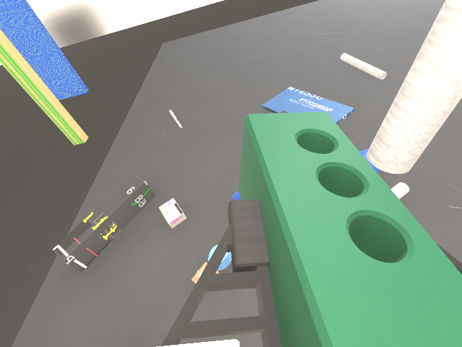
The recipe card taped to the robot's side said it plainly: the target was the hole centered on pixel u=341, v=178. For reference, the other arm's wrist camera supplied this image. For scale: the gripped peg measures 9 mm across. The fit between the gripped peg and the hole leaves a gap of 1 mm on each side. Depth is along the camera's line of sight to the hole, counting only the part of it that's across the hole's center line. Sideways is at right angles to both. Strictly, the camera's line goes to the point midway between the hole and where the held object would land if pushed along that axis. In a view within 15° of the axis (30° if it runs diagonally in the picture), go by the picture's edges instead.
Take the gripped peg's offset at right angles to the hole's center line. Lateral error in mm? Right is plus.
6.8 mm
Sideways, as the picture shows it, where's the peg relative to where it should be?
Too far right
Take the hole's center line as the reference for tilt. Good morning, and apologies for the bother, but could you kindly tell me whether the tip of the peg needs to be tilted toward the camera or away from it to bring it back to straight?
Toward
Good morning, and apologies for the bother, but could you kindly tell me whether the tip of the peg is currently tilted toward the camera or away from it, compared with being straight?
Away
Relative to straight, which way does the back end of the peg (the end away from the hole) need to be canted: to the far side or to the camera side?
Far side
